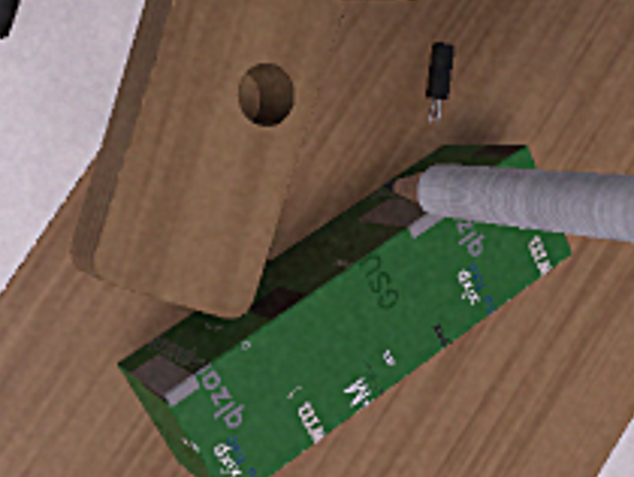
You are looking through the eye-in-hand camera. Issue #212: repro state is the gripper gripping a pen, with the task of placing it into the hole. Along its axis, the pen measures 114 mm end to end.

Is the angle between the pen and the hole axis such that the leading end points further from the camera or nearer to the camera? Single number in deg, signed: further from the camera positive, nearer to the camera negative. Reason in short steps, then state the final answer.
Leading end at (387, 185)
50 mm back along its center line: (553, 201)
If it were straight, that would be at (546, 194)
The difference has a component of 7.4 px further from the camera
At about 5.06 px/mm, that's 7.4 / 5.06 = 1.5 mm
Its back end leans asin(1.5 / 50) = 2° that way, so its leading end points nearer to the camera
=> -2
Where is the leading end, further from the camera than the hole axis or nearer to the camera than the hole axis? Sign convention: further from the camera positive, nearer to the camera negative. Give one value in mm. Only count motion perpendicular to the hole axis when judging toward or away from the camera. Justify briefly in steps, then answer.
Leading end at (387, 185), hole at (266, 95)
Gap along the axis ≈ 66.8 mm
Pushed straight in, it lands at (258, 177)
Its miss has a component of 10.7 px nearer to the camera
Scale that way ≈ 3.47 px/mm
Offset = 10.7 / 3.47 = 3.1 mm
=> -3.1
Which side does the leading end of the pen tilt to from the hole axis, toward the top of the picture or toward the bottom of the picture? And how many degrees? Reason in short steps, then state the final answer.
Leading end at (387, 185)
50 mm back along its center line: (553, 201)
If it were straight, that would be at (546, 194)
The difference has a component of 7.3 px toward the bottom of the picture
At about 6.25 px/mm, that's 7.3 / 6.25 = 1.2 mm
Its back end leans asin(1.2 / 50) = 1° that way, so its leading end points toward the top of the picture
=> up, 1°
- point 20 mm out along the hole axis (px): (299, 90)
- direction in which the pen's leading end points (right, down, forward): [-0.41, -0.17, 0.90]
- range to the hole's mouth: 27.3 cm
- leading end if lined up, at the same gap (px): (399, 77)
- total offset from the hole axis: 21.6 mm
